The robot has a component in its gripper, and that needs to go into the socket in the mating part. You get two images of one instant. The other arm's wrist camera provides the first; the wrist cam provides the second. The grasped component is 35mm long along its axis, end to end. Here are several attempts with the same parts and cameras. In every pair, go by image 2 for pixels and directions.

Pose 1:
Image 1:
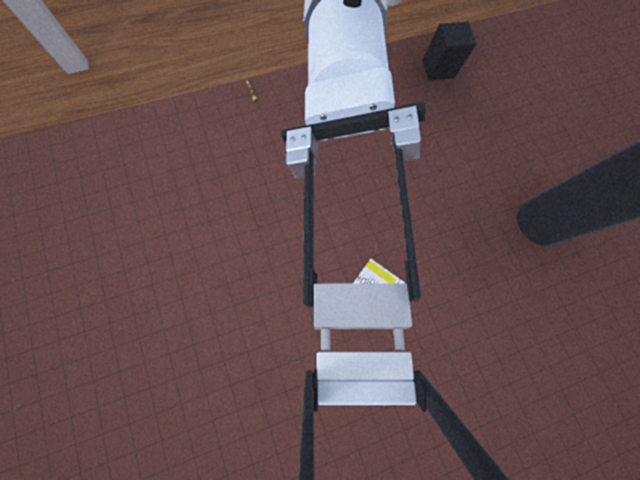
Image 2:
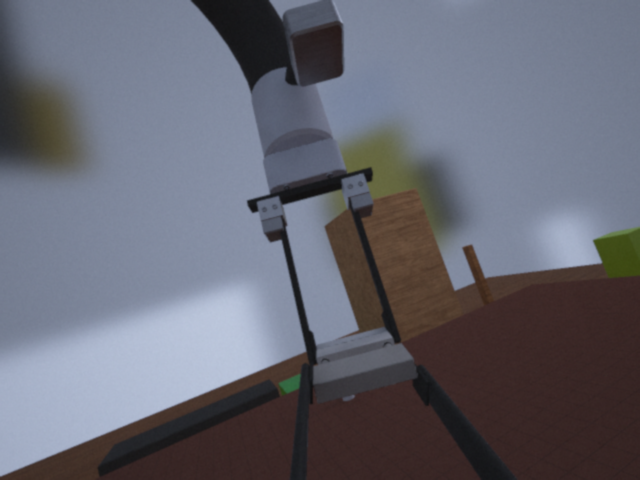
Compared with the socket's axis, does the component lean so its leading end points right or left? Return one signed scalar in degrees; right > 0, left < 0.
0

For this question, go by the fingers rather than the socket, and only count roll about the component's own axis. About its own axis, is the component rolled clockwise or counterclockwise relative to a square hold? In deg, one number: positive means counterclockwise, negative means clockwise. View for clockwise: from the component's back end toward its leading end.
16

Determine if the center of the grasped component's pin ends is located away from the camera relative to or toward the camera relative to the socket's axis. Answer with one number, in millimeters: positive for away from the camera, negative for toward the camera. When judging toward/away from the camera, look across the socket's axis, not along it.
0
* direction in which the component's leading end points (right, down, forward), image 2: [0.00, -0.02, 1.00]
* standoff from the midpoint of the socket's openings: 1 mm

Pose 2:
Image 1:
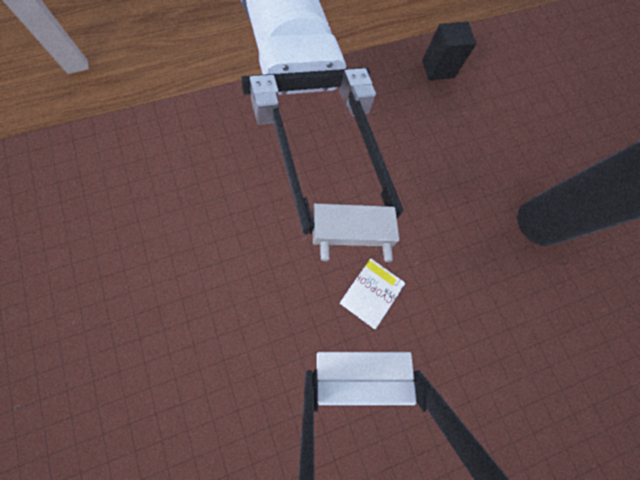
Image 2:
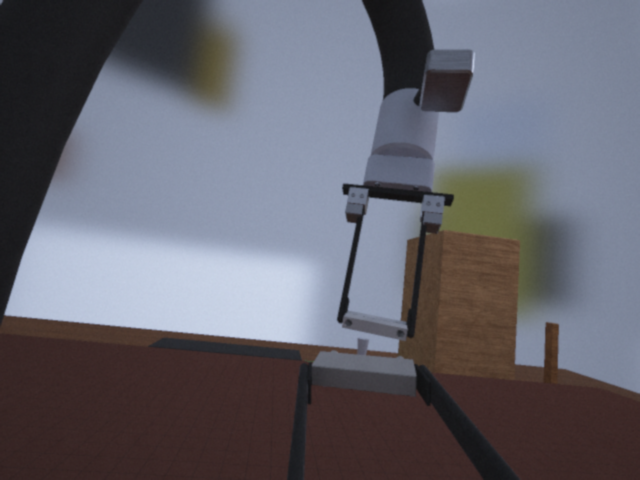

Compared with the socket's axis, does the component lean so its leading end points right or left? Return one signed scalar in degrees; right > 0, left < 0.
-1

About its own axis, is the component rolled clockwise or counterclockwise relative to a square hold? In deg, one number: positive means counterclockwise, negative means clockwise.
0

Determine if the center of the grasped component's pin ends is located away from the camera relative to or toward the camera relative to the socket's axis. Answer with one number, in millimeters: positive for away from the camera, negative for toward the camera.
4
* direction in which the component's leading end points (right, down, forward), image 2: [0.22, 0.01, 0.97]
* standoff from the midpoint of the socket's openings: 53 mm

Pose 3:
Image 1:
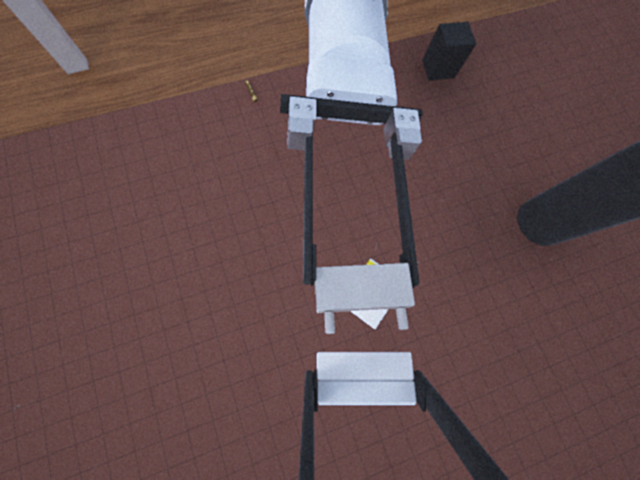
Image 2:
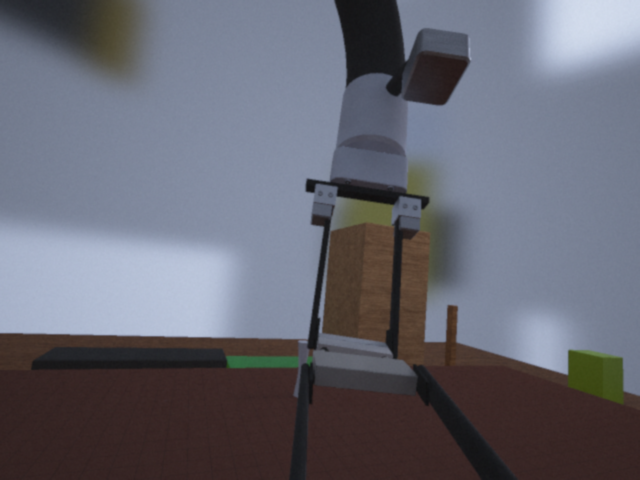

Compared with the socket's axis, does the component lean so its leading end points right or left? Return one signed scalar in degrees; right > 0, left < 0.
-4

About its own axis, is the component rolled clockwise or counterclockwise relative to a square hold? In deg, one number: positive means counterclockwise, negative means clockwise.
-7

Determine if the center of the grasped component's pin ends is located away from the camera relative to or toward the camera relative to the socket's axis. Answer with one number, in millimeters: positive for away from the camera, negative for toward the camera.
-4
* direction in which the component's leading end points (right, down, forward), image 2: [-0.06, 0.02, 1.00]
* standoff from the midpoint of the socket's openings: 11 mm

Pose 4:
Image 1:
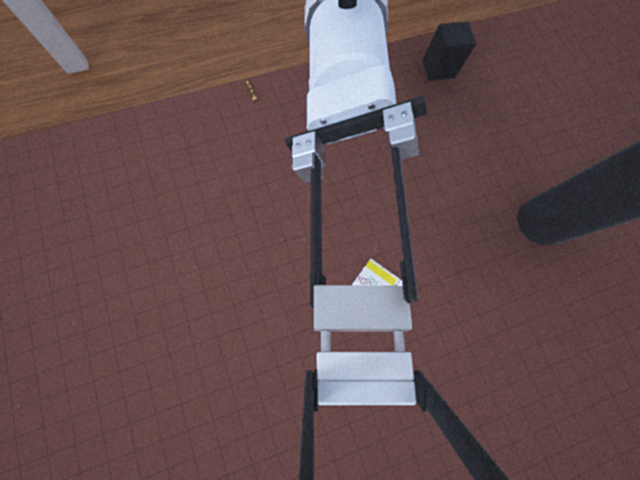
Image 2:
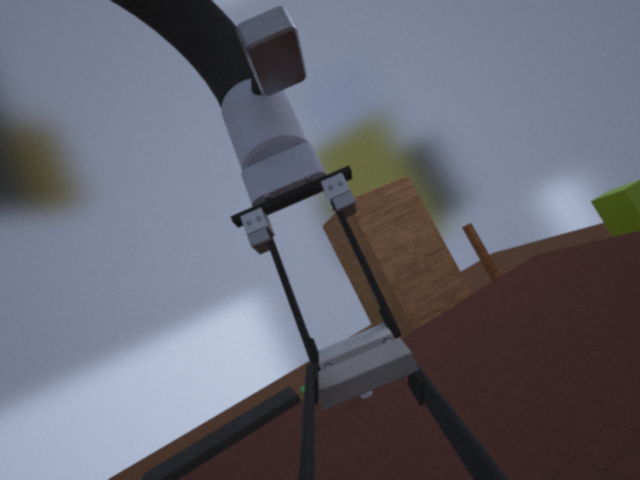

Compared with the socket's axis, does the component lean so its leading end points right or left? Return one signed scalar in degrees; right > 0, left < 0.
0

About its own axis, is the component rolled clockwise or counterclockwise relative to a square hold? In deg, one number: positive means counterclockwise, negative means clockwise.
24
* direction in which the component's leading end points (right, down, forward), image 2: [0.01, -0.02, 1.00]
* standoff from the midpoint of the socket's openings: 0 mm

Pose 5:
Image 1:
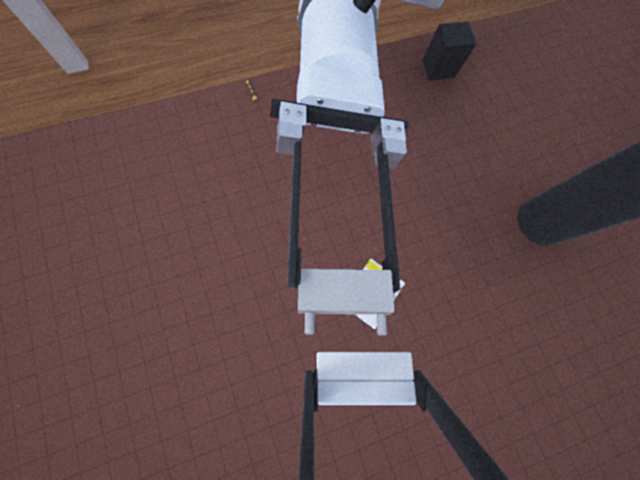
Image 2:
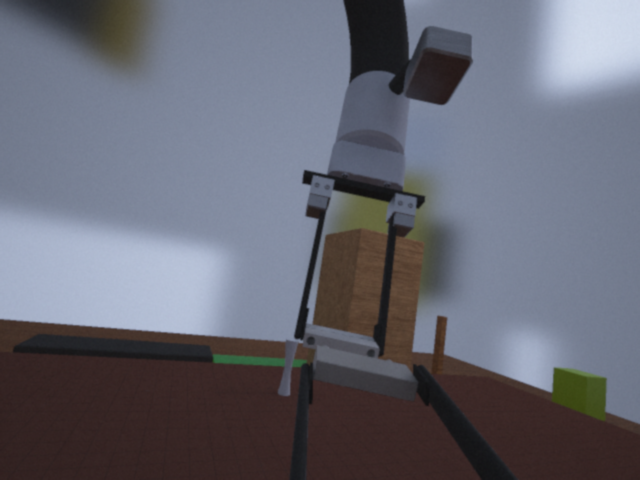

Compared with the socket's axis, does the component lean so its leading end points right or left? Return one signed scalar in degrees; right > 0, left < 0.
1

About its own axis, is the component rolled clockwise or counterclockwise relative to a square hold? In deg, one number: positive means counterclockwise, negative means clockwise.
-12

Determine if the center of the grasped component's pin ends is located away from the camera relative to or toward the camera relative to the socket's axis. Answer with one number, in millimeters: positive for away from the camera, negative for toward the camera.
5
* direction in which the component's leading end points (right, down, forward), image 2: [0.00, 0.00, 1.00]
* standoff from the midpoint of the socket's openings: 10 mm
